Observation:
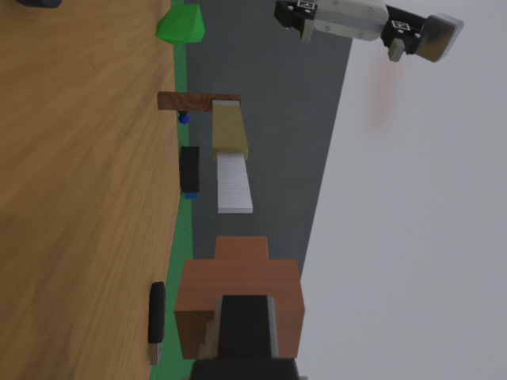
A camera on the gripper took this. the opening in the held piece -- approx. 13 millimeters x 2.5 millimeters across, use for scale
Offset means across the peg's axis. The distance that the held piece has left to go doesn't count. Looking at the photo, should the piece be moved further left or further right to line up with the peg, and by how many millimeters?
Further left, 1.0 mm
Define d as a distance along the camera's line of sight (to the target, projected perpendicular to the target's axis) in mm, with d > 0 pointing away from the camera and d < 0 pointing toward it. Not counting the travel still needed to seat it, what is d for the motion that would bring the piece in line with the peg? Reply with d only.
-4.4
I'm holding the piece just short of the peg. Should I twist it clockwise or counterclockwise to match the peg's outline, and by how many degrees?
Clockwise, 3 degrees.
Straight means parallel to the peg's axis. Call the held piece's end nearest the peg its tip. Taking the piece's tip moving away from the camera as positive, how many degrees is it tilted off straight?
-2°
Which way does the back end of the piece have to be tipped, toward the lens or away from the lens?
Toward the lens
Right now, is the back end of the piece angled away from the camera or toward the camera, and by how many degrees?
Away from the camera, 2 degrees
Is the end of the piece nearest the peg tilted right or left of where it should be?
right
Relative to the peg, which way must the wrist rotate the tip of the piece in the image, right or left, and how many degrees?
Left, 5 degrees
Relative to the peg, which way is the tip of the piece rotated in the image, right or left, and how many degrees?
Right, 5 degrees
